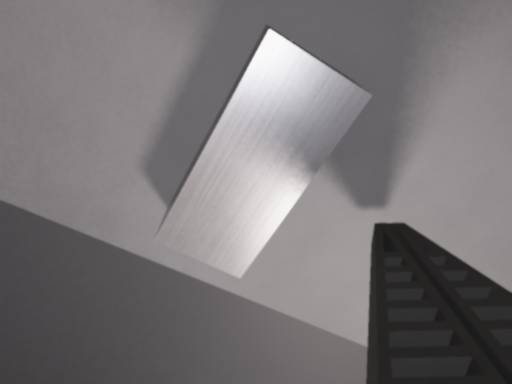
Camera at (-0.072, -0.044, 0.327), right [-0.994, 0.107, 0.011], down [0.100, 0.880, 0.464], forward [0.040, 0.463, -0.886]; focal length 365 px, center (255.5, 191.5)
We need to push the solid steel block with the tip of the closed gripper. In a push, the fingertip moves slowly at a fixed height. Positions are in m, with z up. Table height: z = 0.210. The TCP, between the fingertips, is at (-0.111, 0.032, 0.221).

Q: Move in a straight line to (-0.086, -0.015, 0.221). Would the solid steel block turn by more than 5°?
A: Yes

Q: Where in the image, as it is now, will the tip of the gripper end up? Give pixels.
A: (308, 108)

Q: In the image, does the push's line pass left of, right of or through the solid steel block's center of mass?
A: Right of it

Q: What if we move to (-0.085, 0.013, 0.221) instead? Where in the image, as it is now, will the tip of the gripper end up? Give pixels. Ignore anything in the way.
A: (309, 193)

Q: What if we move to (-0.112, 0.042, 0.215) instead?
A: (381, 245)
